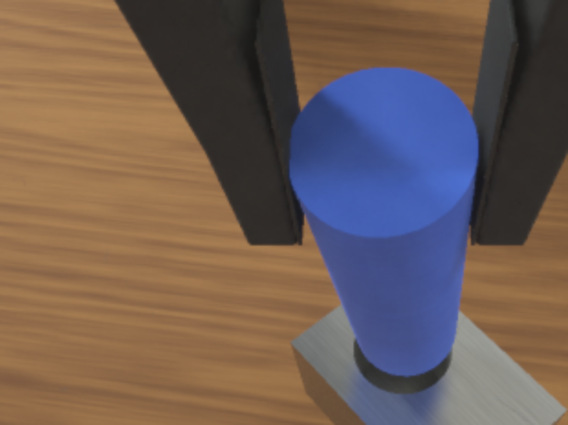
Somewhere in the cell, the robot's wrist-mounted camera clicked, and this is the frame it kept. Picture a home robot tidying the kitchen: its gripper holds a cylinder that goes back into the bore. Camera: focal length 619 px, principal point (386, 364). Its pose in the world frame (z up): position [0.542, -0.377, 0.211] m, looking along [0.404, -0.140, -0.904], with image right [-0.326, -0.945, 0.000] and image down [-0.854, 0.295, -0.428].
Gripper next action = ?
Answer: Tilt the cylinder's top 3 degrees right and 11 degrees away from the camera, pivoting on its tip. Shift the cylinder 0.5 mm left and 2.3 mm toward the camera. Then slide it straight in.
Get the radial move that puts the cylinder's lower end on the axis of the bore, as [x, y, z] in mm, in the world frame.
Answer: [-1.9, 1.4, 0.0]
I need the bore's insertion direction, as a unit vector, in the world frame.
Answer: [0.00, 0.00, -1.00]
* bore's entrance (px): (402, 348)
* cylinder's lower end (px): (405, 327)
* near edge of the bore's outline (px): (400, 394)
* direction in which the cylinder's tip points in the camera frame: [0.07, 0.25, 0.97]
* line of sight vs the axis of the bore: 27 degrees
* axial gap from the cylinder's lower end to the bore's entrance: 9.3 mm
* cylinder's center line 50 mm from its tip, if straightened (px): (412, 219)
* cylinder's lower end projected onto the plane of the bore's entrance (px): (405, 341)
